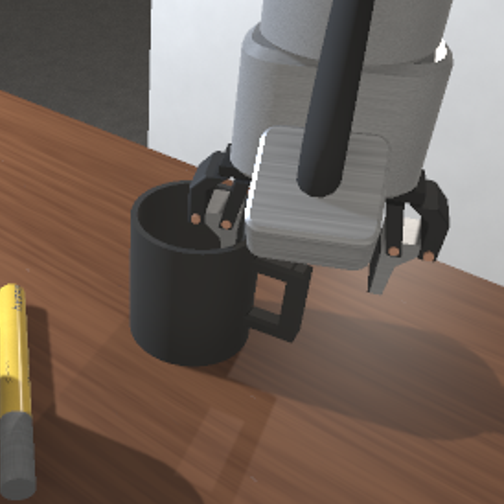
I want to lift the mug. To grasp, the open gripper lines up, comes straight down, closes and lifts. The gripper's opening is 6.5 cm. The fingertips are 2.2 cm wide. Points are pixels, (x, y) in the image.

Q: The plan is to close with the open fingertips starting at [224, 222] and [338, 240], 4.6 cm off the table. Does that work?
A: No
